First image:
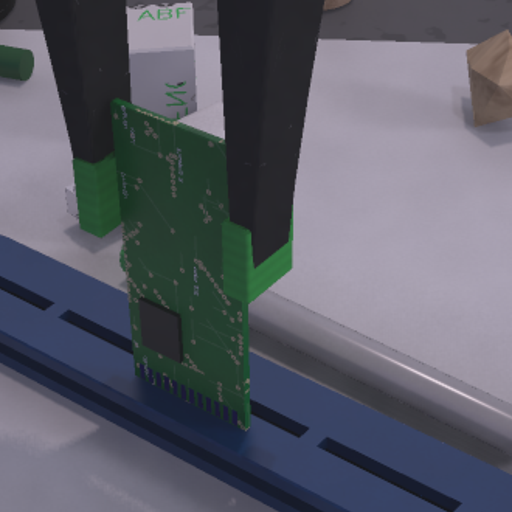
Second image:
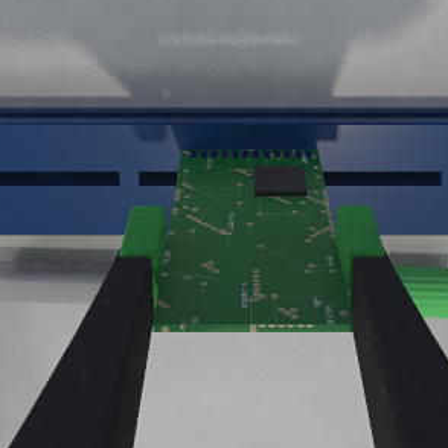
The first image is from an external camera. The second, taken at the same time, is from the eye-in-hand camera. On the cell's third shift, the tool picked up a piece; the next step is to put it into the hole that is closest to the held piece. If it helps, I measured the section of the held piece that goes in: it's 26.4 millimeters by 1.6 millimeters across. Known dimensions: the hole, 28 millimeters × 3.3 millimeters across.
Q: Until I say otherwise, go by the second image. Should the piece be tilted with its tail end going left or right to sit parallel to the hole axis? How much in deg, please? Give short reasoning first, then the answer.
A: Tip at [249, 153]
50 mm back along its center line: [252, 293]
If it were straight, that would be at [252, 293]
The difference has a component of 0.0 px right
At about 7.1 px/mm, that's 0.0 / 7.1 = 0.0 mm
Its tail end leans asin(0.0 / 50) = 0° that way
So: 0 degrees

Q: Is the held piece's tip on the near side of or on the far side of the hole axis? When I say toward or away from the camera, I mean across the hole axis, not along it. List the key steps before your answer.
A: The second image: tip at [249, 153], hole at [209, 178]
The first image: tip at [191, 401], hole at [243, 402]
Let g be the gap along the axis, d the offset away from the second image's camera, and s the offset to the right in the second image
s ≈ 7.7 mm
In the second image it looks -5.5 mm out along the axis: 0.42 g + 0.91 d - 0.05 s = -5.5
In the first image it looks 0.6 mm out along the axis: 0.75 g + 0.5 d + 0.44 s = 0.6
Solving: g = 0.0 mm, d = -5.6 mm
So: Near side
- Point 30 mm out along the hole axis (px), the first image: [240, 271]
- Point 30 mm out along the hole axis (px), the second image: [203, 255]
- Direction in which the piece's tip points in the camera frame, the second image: [0.00, -0.40, 0.92]
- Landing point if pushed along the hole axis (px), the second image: [249, 153]
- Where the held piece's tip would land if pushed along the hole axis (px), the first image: [191, 401]

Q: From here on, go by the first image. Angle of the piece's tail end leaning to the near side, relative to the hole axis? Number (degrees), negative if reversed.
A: 0
